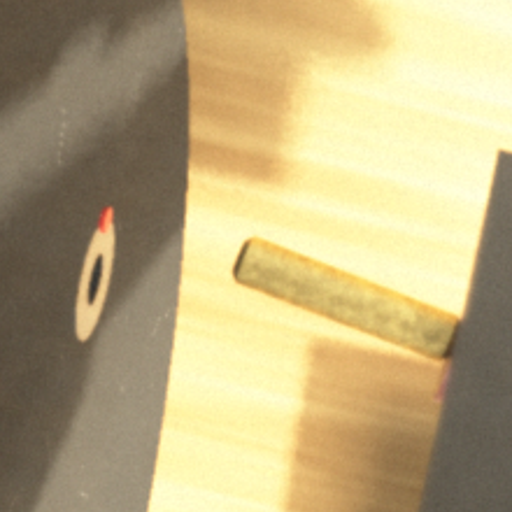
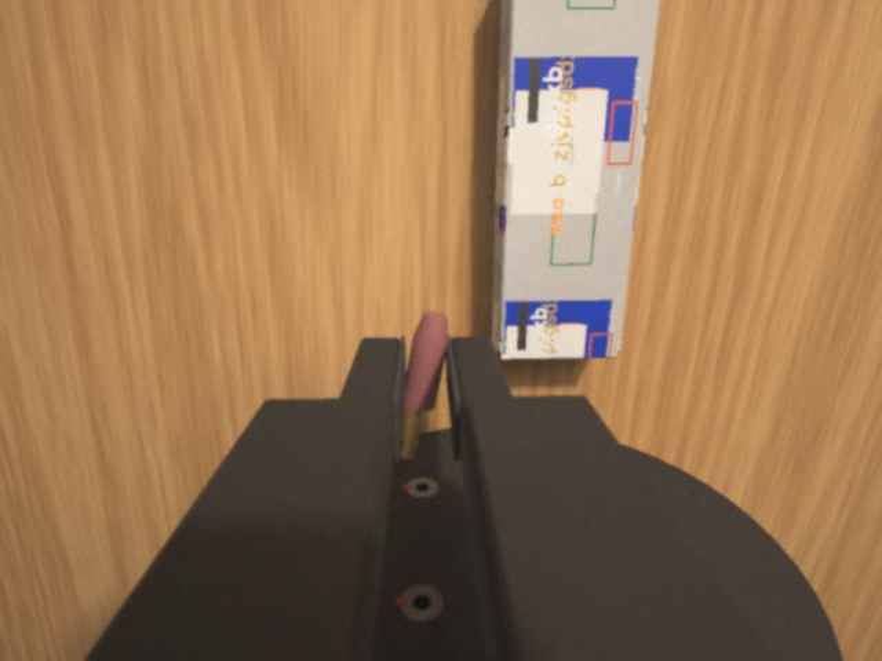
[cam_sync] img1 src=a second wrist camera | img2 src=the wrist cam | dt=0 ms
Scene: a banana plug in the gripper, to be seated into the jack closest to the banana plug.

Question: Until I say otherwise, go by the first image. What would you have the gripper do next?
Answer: Swing the banana plug's back end 10° up in the image and 4° closer to the camera, pivoting on its tip. Move the banana plug 3.9 mm down in the image and 1.2 mm farther from the camera. Then push it straight in.
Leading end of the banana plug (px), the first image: [238, 256]
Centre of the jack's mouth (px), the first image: [94, 279]
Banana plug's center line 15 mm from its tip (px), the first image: [419, 327]
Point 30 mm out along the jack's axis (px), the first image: [475, 355]
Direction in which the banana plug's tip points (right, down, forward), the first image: [-0.92, -0.37, -0.14]
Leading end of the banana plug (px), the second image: [407, 457]
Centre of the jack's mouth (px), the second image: [422, 487]
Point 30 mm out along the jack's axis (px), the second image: [421, 397]
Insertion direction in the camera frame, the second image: [0.00, 0.95, 0.32]
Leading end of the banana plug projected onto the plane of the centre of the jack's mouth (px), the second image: [408, 487]
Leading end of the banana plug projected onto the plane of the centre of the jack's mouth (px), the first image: [101, 228]
